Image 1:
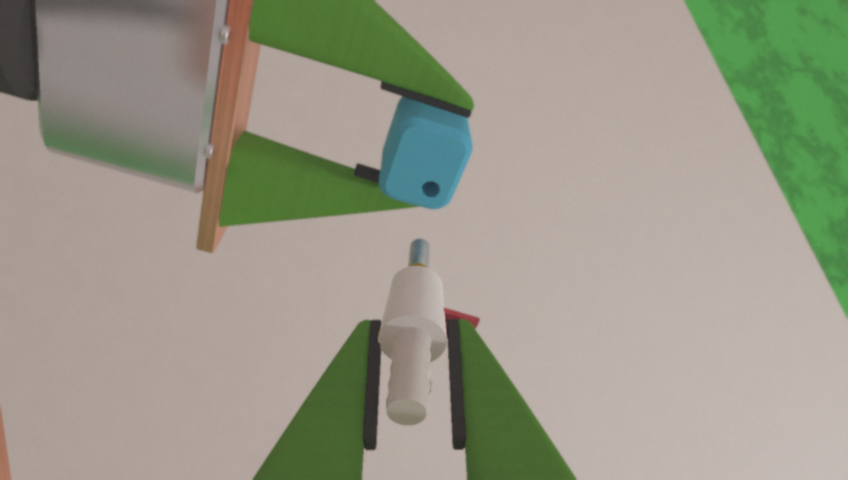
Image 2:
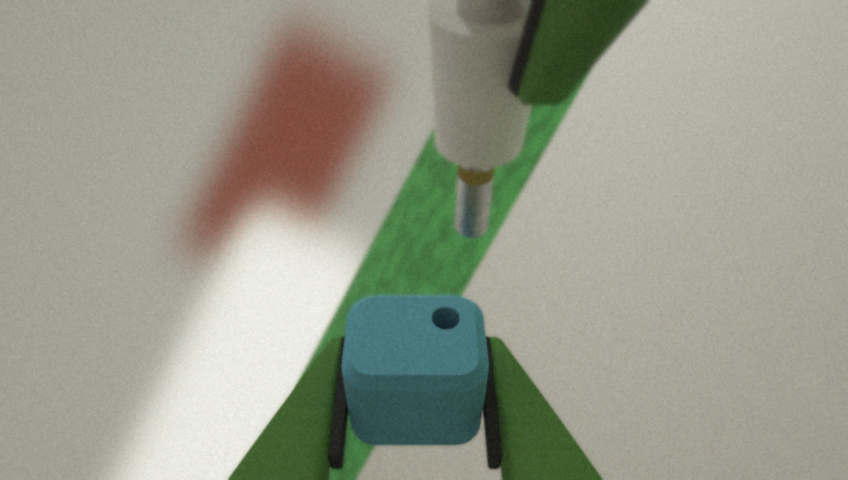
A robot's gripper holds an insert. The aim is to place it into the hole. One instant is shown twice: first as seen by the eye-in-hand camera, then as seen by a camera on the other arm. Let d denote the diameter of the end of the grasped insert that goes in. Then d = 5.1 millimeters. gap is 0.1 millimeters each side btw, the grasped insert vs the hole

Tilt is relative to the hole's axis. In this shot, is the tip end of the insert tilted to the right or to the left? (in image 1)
It's tilted to the right.

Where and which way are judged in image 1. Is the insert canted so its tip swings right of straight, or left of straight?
Right

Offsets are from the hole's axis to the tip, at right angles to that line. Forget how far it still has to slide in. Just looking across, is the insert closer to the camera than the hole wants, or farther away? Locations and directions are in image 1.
farther away

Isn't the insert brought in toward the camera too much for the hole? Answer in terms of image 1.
No

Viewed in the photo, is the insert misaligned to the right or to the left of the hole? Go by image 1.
Left

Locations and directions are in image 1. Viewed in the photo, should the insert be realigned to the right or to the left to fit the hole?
Right

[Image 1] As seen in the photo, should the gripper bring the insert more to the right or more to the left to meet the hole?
It should bring it more to the right.
